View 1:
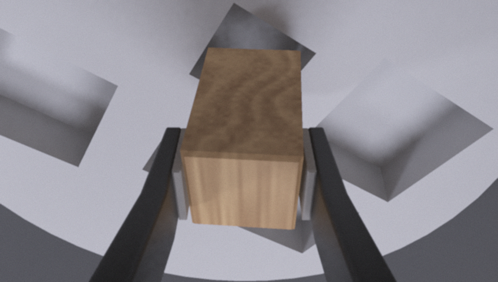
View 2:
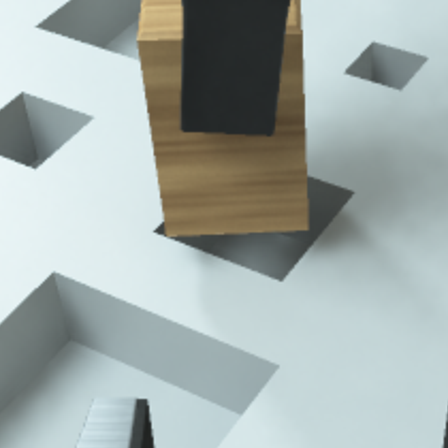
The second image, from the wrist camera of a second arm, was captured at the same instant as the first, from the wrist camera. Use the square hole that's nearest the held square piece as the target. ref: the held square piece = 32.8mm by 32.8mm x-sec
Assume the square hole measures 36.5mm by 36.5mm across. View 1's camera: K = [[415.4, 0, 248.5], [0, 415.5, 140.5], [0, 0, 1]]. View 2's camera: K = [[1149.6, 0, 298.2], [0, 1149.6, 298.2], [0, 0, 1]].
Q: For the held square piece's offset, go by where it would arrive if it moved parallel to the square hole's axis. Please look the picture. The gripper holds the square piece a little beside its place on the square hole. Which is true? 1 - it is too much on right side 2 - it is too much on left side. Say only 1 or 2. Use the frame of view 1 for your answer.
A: 1

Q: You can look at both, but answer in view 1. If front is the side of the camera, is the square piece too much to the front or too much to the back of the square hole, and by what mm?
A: Too much to the back, 4 mm.

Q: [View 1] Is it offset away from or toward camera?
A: Away

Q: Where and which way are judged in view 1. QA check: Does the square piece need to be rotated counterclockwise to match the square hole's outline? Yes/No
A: No
